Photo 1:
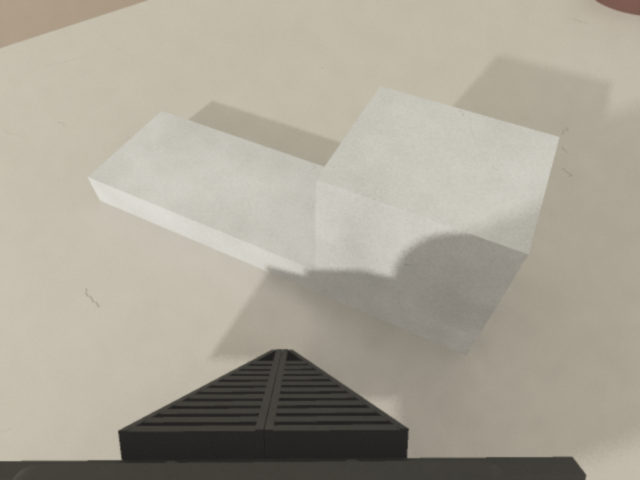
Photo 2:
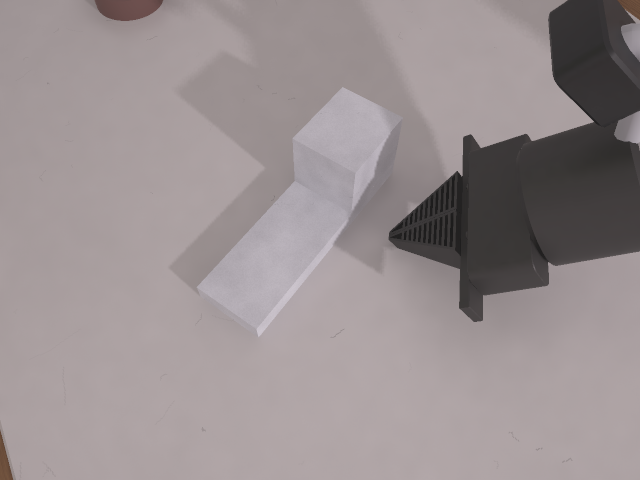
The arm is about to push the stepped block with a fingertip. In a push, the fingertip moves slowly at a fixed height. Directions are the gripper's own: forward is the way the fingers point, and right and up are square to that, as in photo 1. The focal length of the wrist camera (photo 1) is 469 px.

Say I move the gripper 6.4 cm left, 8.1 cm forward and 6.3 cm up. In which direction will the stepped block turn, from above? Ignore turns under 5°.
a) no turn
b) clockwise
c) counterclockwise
b

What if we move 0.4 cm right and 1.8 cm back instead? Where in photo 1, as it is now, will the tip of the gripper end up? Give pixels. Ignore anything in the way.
(293, 399)
